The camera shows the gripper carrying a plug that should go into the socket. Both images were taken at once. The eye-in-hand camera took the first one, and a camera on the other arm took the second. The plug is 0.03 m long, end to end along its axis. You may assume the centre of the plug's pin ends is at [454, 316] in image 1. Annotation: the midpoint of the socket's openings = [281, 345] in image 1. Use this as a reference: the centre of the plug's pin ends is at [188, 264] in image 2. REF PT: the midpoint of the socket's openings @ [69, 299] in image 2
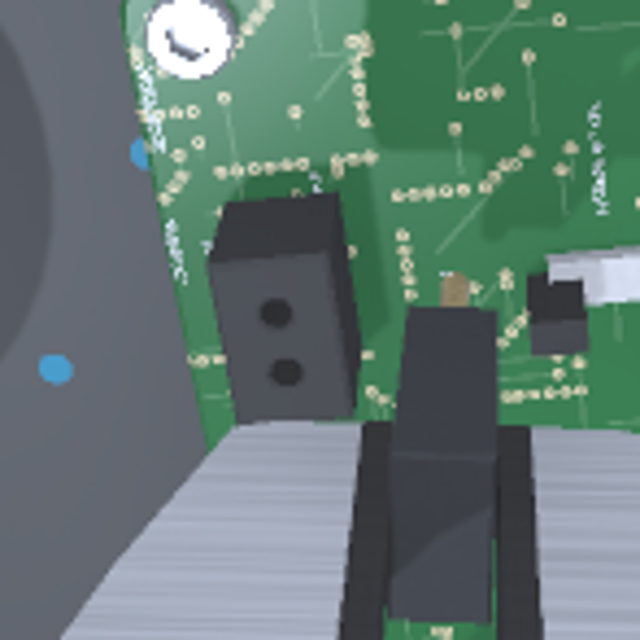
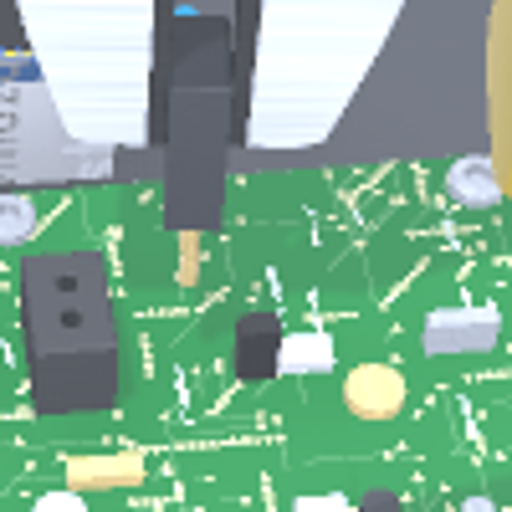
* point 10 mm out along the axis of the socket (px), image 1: [266, 416]
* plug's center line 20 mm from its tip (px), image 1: [446, 452]

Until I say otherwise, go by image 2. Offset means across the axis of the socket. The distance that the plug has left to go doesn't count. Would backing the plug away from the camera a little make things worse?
Yes

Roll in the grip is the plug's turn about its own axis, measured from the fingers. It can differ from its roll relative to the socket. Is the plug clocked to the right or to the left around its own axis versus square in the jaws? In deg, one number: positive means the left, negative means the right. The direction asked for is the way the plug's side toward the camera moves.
0
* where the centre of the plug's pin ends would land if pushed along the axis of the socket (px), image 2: [187, 275]
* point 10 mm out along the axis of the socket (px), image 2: [70, 238]
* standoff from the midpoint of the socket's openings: 2 mm

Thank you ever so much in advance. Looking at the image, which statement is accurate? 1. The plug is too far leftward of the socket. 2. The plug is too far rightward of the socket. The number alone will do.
2

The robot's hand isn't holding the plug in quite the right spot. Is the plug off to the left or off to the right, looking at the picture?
It's off to the right.

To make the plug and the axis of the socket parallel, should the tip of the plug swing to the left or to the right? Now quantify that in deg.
1° left

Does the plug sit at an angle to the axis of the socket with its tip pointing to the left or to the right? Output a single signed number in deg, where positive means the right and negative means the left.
1

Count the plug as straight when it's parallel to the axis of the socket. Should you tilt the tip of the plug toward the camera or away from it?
away
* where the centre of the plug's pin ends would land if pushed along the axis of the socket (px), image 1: [455, 304]

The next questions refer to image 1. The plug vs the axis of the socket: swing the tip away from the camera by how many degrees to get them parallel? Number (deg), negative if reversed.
-4

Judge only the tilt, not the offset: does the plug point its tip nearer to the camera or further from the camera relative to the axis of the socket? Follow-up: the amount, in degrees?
4° further

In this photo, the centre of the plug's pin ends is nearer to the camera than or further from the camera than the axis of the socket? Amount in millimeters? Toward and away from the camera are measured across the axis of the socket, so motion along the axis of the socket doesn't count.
5 mm nearer
